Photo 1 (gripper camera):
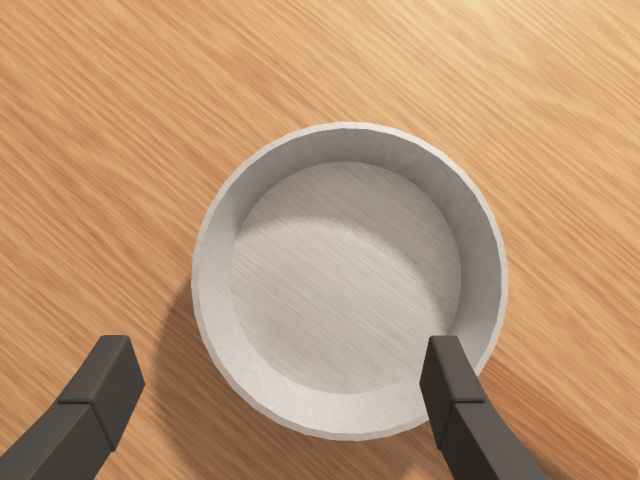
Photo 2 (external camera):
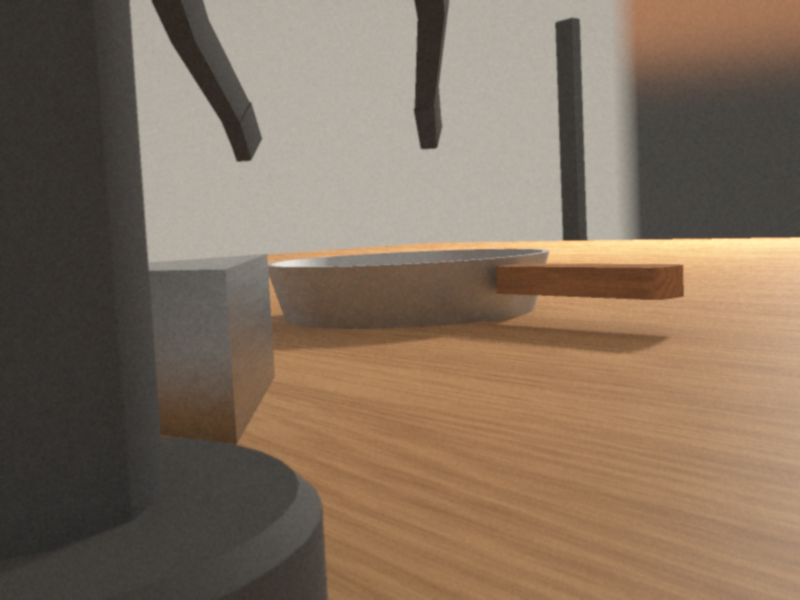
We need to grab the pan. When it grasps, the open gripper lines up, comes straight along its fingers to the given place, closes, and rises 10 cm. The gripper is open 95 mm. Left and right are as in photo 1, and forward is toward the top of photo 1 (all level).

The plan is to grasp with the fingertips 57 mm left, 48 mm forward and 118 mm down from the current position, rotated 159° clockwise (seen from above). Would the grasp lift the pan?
No.
